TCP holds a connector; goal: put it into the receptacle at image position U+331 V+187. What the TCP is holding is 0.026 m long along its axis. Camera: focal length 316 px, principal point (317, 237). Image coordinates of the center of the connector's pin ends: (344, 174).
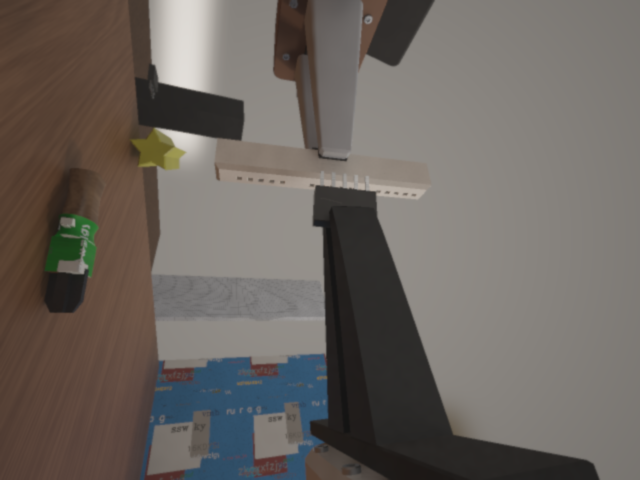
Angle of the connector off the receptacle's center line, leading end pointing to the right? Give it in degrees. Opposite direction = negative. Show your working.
Leading end at (344, 174)
10 mm back along its center line: (344, 193)
If it were straight, that would be at (346, 193)
The difference has a component of 1.6 px to the left
At about 2.31 px/mm, that's 1.6 / 2.31 = 0.7 mm
Its back end leans asin(0.7 / 10) = 4° that way, so its leading end points to the right
Answer: 4

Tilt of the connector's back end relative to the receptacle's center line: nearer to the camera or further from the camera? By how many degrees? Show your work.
Leading end at (344, 174)
10 mm back along its center line: (344, 193)
If it were straight, that would be at (346, 193)
The difference has a component of 0.1 px nearer to the camera
At about 1.26 px/mm, that's 0.1 / 1.26 = 0.1 mm
Its back end leans asin(0.1 / 10) = 1° that way, so its leading end points further from the camera
Answer: 1° nearer

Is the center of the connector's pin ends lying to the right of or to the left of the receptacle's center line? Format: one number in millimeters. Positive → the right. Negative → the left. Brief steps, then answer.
Leading end at (344, 174), receptacle at (331, 187)
Gap along the axis ≈ 5.0 mm
Pushed straight in, it lands at (343, 165)
Its miss has a component of 13.9 px to the right
Scale that way ≈ 2.09 px/mm
Offset = 13.9 / 2.09 = 6.7 mm
Answer: 6.7

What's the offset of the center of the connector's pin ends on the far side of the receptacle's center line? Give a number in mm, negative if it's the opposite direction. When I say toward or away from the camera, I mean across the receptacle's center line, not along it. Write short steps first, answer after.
Leading end at (344, 174), receptacle at (331, 187)
Gap along the axis ≈ 5.0 mm
Pushed straight in, it lands at (343, 165)
Its miss has a component of 20.6 px nearer to the camera
Scale that way ≈ 1.25 px/mm
Offset = 20.6 / 1.25 = 16.5 mm
Answer: -16.5

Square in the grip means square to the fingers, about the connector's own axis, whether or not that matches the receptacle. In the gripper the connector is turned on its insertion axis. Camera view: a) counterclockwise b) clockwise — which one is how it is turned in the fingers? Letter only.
a

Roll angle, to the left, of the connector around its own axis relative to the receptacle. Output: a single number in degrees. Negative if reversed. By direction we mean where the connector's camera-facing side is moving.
4
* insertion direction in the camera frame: [-0.03, -0.90, 0.43]
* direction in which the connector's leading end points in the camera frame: [0.03, -0.90, 0.43]
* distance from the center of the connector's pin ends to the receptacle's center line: 17.8 mm
